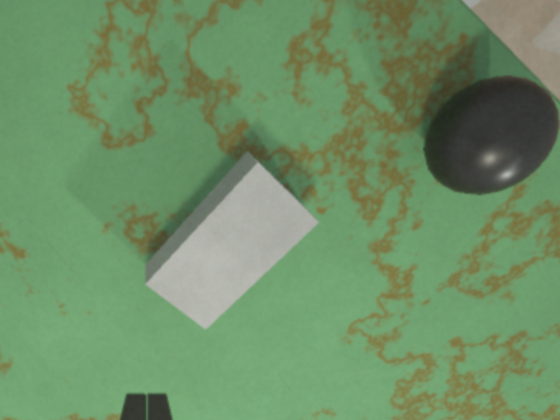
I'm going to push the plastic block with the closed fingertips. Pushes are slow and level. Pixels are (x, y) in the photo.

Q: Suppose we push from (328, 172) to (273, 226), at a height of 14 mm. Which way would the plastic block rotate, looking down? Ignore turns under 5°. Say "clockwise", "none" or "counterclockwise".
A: clockwise
